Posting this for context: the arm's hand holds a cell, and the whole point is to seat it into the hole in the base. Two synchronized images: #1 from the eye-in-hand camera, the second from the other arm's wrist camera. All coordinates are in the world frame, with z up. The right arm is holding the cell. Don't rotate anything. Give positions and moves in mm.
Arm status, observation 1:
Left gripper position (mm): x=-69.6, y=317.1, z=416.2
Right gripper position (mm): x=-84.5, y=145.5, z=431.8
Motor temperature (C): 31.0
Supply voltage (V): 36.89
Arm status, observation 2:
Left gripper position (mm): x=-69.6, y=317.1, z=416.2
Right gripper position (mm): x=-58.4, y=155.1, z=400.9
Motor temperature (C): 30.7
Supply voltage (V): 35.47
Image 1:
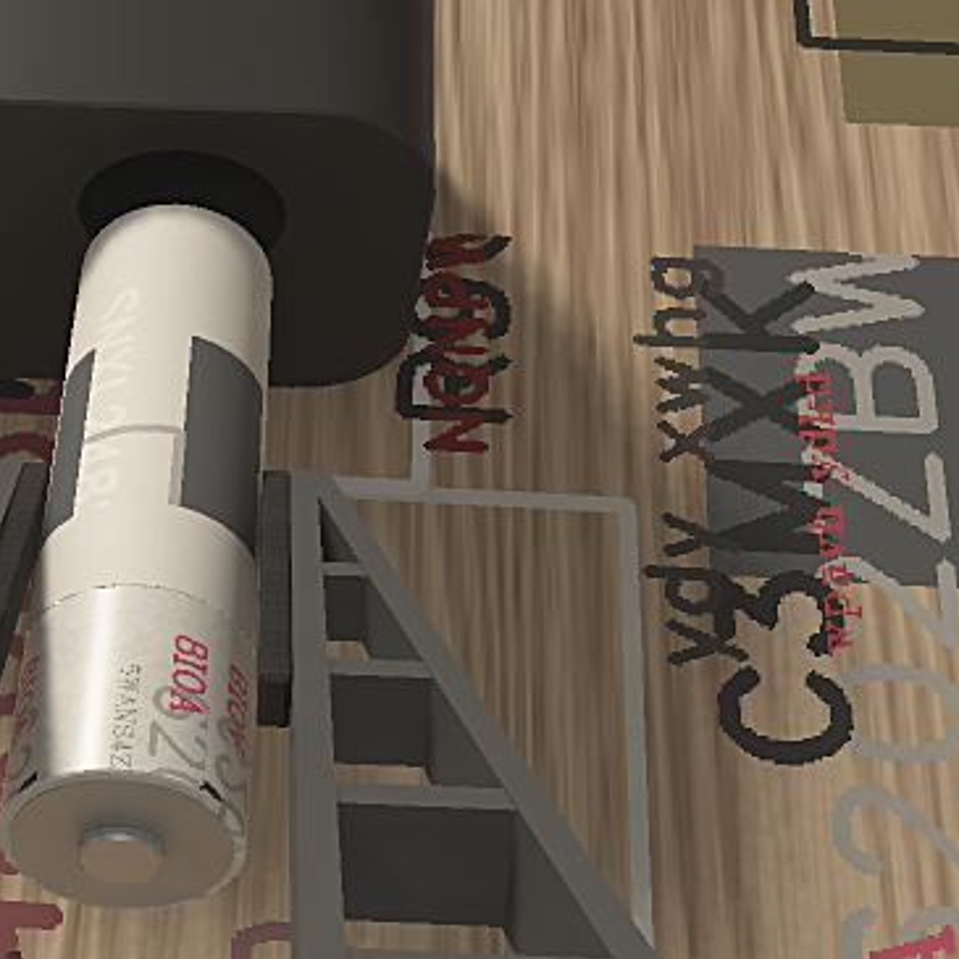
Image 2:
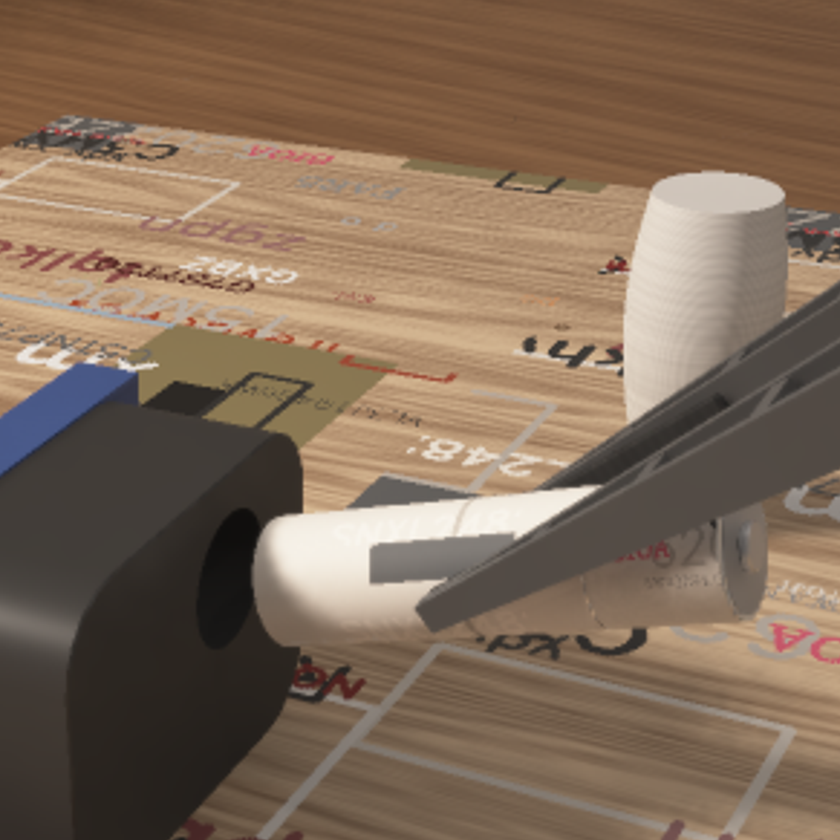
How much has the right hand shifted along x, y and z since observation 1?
x=26.1, y=9.6, z=-30.9
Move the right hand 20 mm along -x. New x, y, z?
x=-78.4, y=155.1, z=400.9
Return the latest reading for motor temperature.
30.7 C
